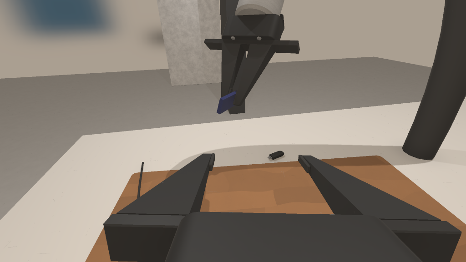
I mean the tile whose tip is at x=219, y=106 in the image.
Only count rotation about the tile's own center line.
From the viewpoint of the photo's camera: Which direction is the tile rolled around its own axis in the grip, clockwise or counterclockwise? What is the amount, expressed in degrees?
Clockwise, 16 degrees
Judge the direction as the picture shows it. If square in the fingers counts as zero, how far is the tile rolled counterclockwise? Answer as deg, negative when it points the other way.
-16
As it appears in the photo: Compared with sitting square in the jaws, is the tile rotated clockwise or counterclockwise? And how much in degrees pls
Clockwise, 16 degrees
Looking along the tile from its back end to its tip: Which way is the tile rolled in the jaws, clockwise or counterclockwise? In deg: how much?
Counterclockwise, 16 degrees
